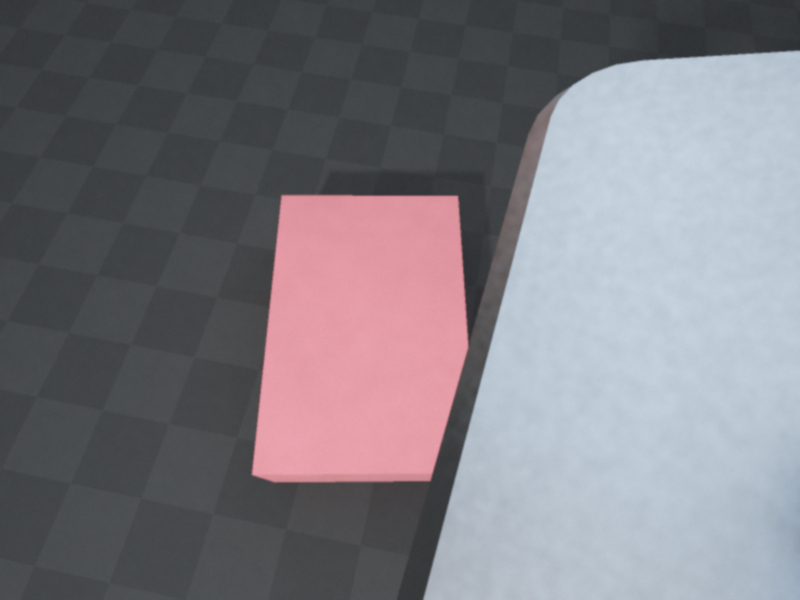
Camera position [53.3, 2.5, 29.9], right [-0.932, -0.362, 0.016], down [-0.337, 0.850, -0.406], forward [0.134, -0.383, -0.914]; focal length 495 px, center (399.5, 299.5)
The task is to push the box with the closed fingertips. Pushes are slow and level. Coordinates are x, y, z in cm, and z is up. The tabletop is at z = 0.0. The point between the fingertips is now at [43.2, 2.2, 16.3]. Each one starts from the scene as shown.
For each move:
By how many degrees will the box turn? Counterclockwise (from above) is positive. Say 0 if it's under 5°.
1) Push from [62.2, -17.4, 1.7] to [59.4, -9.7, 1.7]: 0
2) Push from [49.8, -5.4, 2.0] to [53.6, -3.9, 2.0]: -15
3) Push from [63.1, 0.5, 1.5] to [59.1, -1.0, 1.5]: 17
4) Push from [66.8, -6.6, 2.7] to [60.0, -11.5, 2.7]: -35
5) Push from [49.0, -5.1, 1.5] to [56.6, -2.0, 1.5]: -33
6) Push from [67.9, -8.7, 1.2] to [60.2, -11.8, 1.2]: -32
